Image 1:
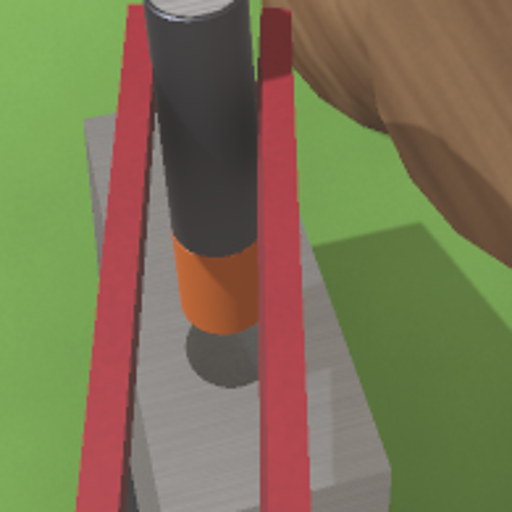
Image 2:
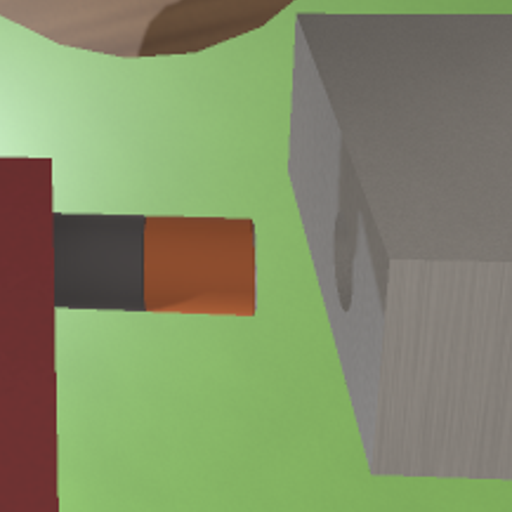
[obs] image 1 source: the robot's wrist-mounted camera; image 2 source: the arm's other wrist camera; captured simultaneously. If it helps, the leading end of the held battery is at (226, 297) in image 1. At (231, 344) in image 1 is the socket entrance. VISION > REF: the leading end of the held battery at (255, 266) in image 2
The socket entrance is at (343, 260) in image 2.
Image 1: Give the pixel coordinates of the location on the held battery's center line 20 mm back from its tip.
(212, 165)
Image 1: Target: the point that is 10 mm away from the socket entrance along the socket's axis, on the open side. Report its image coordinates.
(230, 289)
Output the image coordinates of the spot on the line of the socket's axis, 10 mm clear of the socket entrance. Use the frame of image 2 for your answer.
(252, 258)
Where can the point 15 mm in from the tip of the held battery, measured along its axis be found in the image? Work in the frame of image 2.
(120, 262)
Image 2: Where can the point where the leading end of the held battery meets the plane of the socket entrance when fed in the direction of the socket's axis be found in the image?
(343, 268)
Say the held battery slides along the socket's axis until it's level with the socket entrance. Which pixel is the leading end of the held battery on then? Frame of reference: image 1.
(227, 350)
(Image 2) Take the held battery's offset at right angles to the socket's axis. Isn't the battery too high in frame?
No
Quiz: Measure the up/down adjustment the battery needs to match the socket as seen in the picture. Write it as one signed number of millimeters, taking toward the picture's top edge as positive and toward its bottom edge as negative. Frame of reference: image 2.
+0.9 mm
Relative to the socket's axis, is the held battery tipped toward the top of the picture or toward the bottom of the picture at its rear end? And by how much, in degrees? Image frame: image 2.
1° up
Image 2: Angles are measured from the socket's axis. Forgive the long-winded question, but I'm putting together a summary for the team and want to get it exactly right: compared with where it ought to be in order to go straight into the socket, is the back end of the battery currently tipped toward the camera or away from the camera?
Away
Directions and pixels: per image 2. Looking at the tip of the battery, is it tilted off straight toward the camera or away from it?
Toward
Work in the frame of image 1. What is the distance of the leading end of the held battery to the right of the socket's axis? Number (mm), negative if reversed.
-0.5
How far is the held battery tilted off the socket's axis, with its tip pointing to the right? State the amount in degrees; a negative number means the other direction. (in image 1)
3
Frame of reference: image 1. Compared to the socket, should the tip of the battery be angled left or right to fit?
Left.
